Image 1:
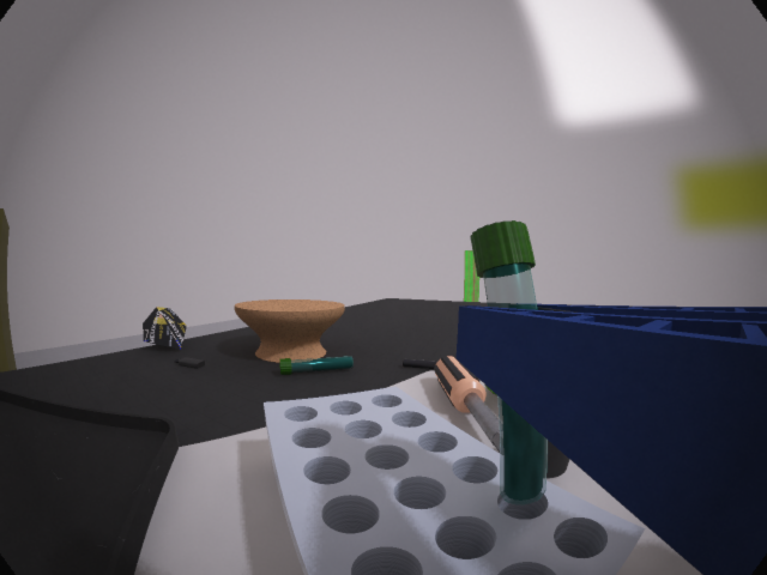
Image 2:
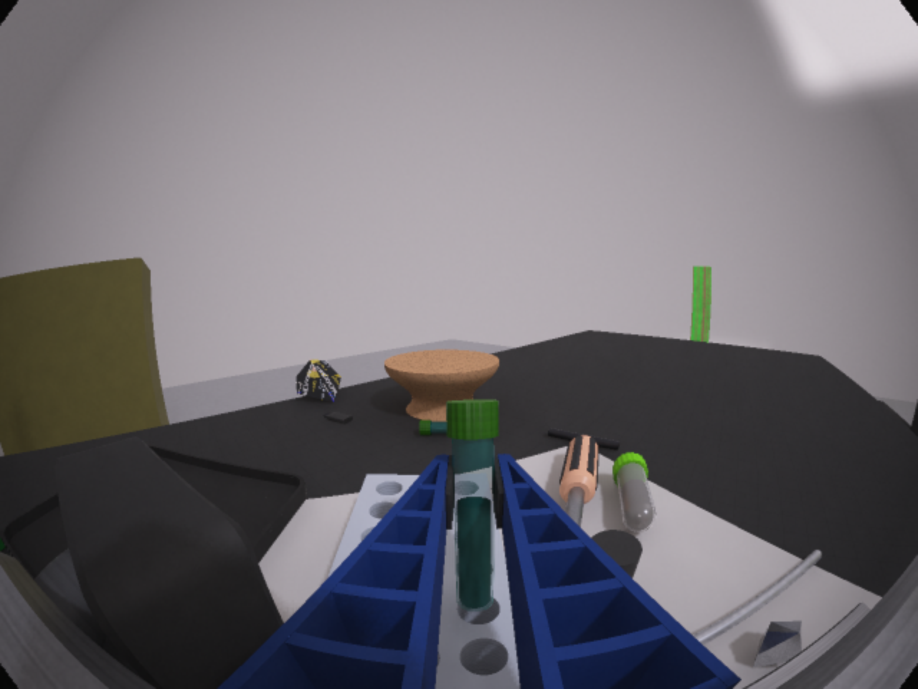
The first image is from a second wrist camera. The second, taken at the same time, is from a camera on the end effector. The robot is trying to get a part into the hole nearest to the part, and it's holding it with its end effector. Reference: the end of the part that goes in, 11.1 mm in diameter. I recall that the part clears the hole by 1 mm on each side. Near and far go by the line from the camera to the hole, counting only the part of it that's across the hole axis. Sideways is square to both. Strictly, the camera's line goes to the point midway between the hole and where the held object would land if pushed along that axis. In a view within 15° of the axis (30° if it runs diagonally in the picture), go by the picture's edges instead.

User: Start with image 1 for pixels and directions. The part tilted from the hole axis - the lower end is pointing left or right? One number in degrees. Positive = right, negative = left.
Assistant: +13

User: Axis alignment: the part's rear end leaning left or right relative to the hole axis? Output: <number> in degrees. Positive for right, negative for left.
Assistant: -13

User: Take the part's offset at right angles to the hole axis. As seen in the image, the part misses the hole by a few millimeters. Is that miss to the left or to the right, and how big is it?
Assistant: To the left, 0.6 mm

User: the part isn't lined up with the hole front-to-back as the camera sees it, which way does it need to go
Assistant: back, away from the camera

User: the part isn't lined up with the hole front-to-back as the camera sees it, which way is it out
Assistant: forward, toward the camera

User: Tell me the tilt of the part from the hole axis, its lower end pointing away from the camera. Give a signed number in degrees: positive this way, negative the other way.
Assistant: -8

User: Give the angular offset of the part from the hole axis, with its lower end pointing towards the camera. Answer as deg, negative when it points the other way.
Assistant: +8
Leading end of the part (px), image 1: (523, 494)
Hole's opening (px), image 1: (522, 501)
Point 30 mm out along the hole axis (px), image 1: (551, 394)
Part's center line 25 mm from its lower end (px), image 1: (522, 397)
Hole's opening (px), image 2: (478, 608)
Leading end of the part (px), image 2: (475, 602)
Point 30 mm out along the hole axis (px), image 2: (480, 541)
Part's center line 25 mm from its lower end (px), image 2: (474, 533)
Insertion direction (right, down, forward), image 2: [0.01, 0.99, 0.16]
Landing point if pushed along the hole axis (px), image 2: (474, 608)
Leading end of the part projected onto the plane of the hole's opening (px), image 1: (519, 503)

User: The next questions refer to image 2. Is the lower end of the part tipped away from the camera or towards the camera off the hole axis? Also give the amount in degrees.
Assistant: 15° towards

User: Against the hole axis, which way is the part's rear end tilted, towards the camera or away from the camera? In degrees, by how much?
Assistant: 15° away
